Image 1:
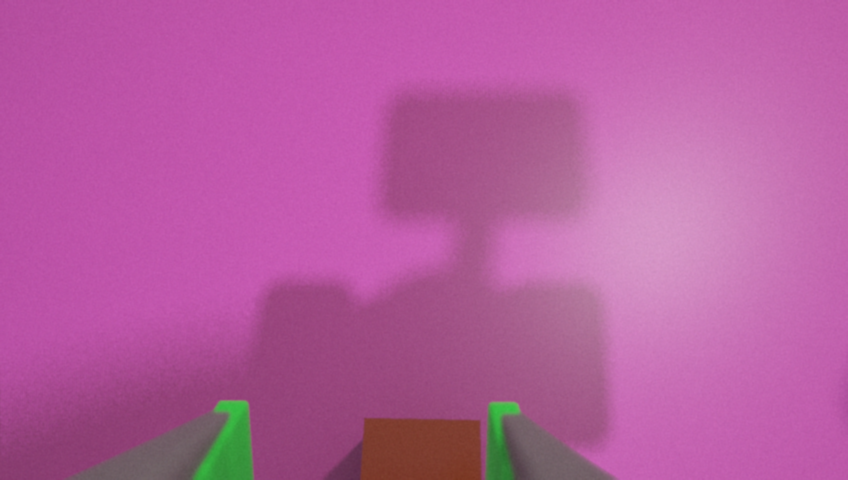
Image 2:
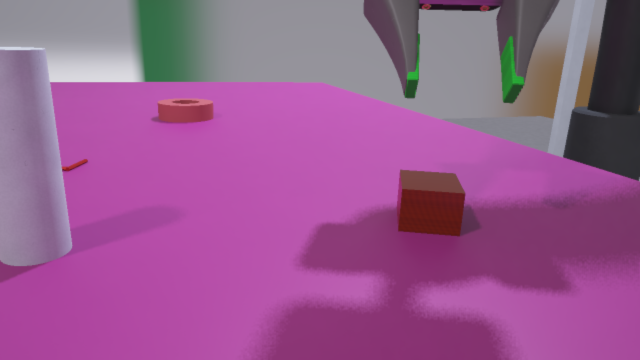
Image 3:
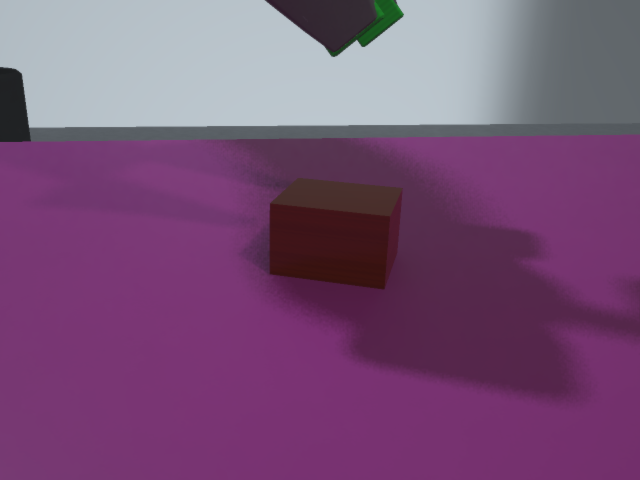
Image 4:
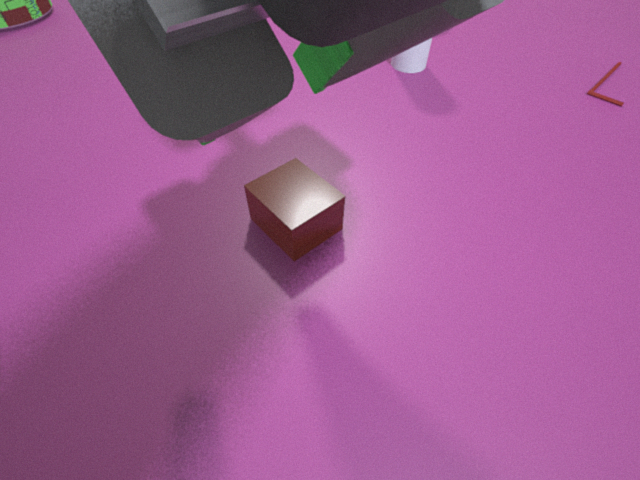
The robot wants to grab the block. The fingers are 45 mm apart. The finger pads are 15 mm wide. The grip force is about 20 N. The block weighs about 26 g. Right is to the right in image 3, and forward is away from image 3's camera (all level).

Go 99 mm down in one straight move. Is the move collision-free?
No
